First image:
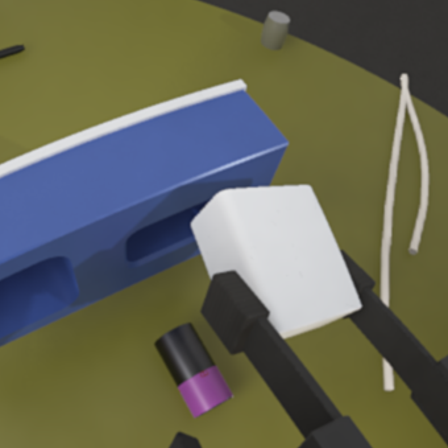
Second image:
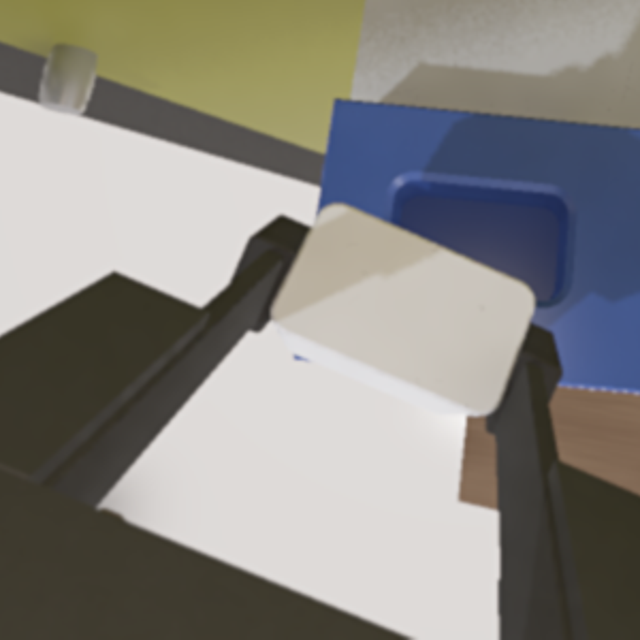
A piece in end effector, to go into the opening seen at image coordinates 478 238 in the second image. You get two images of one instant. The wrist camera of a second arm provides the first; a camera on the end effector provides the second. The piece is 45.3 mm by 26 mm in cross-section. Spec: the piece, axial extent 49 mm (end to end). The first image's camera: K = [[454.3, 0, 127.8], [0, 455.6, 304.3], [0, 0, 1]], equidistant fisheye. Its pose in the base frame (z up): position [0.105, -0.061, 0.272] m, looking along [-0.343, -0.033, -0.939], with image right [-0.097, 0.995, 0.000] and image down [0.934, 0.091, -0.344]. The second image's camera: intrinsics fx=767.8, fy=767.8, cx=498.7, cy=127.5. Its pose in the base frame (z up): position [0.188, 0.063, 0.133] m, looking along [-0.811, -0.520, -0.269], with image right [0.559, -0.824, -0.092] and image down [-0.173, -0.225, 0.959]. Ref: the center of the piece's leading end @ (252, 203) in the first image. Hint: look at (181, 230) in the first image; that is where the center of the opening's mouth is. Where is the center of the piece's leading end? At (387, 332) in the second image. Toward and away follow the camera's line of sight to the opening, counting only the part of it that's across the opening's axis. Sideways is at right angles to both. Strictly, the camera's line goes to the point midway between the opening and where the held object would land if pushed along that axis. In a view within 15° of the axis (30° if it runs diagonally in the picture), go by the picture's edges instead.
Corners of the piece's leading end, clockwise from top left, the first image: (220, 189), (312, 184), (276, 215), (188, 225)
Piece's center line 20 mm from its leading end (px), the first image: (272, 252)
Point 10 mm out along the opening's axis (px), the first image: (193, 249)
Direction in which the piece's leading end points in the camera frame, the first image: [-0.29, -0.93, 0.23]
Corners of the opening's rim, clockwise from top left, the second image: (395, 176), (571, 193), (563, 302), (381, 284)
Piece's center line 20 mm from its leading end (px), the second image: (394, 323)
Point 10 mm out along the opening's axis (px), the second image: (478, 233)
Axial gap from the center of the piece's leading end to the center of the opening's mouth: 13.4 mm
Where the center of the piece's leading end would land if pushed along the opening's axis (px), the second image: (393, 332)
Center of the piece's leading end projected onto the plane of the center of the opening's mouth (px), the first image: (233, 177)
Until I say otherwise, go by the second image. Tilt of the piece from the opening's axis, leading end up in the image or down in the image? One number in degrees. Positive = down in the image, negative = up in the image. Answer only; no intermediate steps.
+5
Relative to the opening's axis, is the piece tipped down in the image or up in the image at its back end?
Up
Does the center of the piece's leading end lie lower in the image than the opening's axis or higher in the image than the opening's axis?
Lower
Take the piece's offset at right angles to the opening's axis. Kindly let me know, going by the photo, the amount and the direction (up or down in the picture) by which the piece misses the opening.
Down, 24.8 mm
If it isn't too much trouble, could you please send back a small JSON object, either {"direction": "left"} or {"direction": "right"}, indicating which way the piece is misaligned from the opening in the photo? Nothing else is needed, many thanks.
{"direction": "left"}
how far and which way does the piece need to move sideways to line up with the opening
22.2 mm right
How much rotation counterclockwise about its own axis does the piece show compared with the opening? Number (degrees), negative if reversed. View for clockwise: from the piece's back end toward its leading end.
-17
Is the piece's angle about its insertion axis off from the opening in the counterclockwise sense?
No.
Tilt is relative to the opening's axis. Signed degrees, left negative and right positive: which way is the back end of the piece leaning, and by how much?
+10°
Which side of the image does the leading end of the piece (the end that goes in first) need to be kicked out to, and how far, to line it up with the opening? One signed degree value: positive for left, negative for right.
-10°
